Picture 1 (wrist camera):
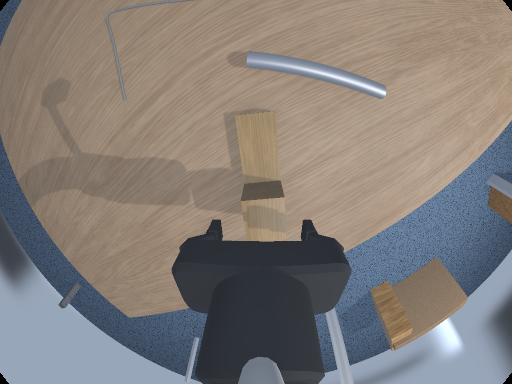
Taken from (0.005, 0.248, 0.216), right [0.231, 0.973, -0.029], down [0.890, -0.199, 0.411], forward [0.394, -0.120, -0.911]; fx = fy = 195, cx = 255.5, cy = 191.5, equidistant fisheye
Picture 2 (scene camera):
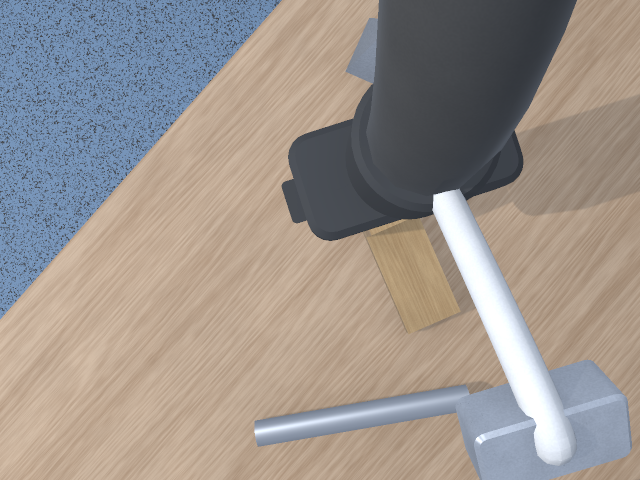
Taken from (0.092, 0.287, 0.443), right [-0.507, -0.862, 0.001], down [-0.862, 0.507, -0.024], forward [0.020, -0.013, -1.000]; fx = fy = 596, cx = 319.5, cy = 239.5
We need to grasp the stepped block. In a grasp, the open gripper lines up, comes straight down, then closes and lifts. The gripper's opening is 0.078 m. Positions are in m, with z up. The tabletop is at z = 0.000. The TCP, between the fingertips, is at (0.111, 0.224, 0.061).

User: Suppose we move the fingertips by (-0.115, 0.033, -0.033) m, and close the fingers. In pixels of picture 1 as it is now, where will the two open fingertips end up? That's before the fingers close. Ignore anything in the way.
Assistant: (227, 99) and (310, 100)

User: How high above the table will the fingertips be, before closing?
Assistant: 0.029 m

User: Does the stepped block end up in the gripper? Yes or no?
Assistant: No

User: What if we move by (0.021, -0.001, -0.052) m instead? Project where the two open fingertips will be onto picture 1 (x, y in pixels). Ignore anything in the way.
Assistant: (233, 218) and (295, 218)

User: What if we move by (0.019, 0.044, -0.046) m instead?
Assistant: (268, 213) and (330, 212)

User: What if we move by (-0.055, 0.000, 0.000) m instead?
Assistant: (203, 176) and (293, 176)

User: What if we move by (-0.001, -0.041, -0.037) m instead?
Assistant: (195, 215) and (260, 216)

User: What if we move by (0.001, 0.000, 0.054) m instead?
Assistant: (210, 269) and (312, 269)

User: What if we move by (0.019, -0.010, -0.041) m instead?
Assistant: (225, 223) and (289, 223)

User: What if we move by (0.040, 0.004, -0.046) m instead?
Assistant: (241, 232) and (302, 232)

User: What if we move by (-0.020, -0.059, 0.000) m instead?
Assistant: (164, 220) and (237, 223)
